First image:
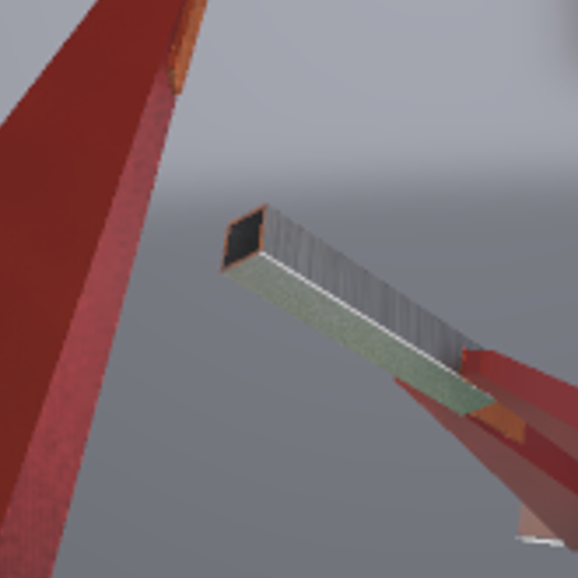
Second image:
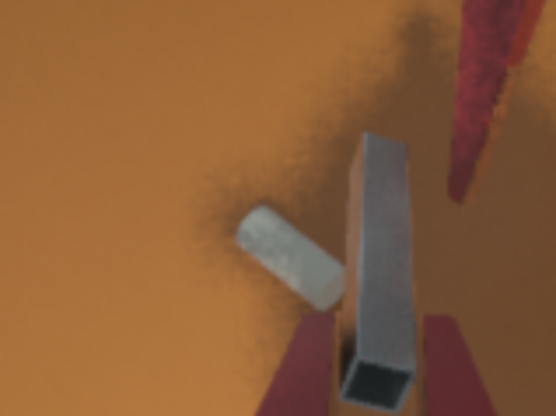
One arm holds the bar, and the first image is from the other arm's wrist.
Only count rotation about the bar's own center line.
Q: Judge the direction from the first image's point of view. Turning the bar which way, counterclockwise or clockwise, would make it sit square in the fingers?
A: clockwise
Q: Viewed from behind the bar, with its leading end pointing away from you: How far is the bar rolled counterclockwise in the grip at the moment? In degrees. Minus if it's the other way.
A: -17
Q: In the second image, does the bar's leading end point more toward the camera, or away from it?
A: away
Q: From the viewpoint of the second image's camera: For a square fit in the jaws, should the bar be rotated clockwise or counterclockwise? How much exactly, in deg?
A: counterclockwise, 17°
